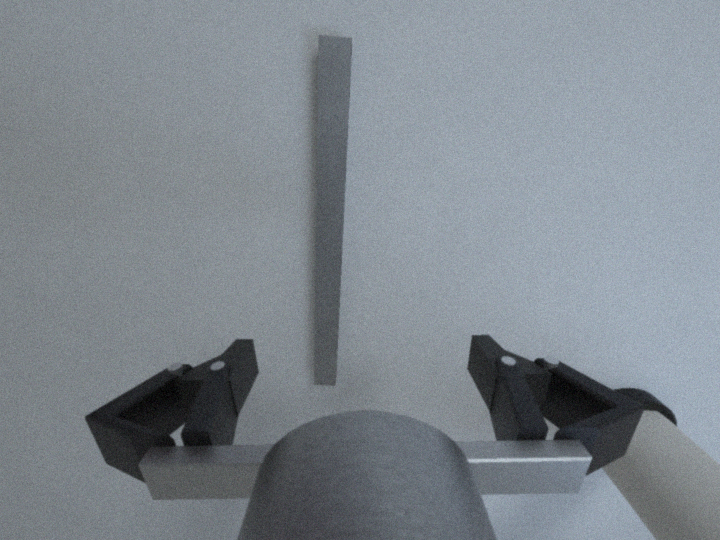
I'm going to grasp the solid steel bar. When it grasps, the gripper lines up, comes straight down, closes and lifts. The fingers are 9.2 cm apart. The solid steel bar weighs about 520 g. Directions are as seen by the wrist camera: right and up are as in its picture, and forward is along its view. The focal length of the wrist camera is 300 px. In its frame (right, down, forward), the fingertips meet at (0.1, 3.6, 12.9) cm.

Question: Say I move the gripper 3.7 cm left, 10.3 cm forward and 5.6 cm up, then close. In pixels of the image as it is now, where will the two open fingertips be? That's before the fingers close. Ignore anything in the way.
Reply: (254, 246) and (372, 243)

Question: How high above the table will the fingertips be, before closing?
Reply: 0.6 cm

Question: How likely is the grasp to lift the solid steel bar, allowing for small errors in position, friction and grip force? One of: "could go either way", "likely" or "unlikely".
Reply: likely
